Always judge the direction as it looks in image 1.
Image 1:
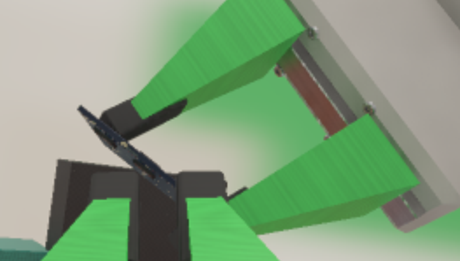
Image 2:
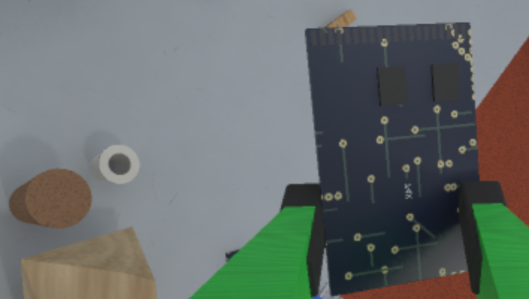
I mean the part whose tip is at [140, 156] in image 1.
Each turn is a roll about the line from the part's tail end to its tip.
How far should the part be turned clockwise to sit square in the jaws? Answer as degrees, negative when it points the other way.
17.9
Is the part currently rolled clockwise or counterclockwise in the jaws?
counterclockwise
